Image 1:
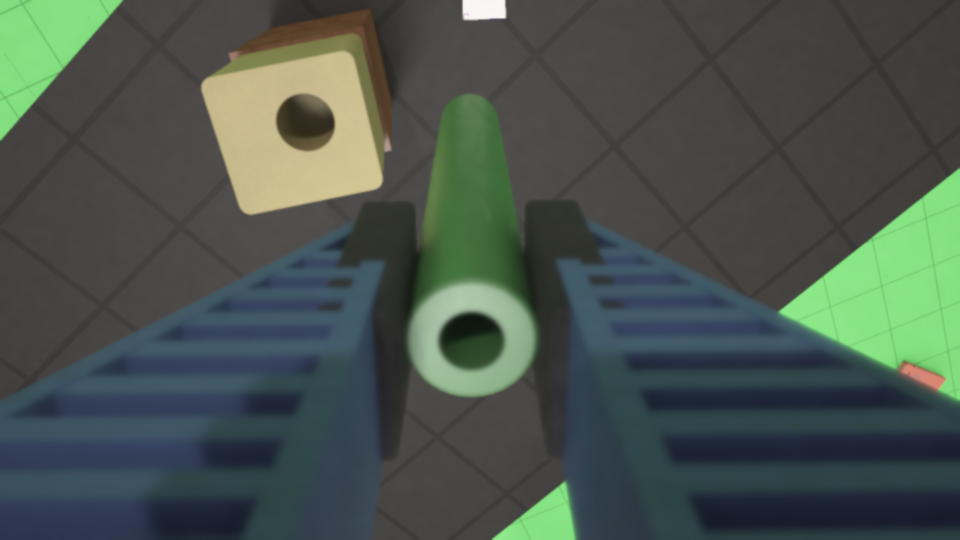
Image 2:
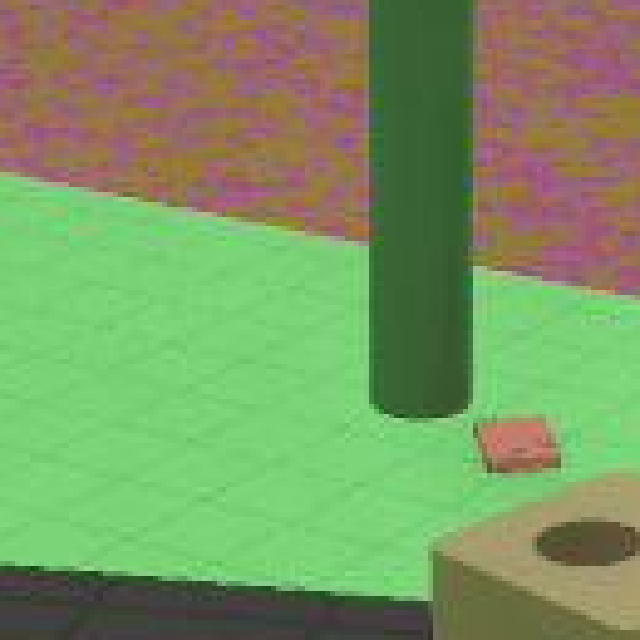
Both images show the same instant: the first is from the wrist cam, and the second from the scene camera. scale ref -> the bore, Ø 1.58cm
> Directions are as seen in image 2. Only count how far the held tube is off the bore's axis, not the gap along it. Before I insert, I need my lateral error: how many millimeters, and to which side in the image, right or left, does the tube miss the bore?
23.6 mm, left
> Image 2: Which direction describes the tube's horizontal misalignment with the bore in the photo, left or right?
Left
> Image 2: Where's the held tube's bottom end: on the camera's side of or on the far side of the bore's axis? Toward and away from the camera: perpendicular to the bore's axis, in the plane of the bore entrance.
far side
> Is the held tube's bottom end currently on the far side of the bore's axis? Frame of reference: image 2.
yes
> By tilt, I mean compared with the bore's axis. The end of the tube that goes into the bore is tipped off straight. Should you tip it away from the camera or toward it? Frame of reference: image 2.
toward
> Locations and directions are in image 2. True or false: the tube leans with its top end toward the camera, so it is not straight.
True
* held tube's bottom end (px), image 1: (469, 123)
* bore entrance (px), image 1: (305, 122)
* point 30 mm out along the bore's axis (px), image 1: (291, 149)
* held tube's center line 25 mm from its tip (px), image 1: (469, 144)
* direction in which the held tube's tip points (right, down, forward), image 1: [-0.01, -0.38, 0.92]
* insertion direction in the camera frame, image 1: [-0.10, -0.39, 0.92]
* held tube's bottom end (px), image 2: (420, 398)
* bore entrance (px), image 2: (589, 542)
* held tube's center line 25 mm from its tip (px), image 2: (420, 243)
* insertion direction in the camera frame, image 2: [0.02, 0.95, 0.31]
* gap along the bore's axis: 7.9 mm
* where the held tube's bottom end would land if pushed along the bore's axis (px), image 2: (422, 447)
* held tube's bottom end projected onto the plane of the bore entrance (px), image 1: (466, 117)
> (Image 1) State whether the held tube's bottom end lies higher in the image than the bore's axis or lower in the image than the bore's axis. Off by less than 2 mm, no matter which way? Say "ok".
ok
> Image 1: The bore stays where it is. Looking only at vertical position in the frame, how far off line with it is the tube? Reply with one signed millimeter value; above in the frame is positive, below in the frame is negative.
+0.7 mm
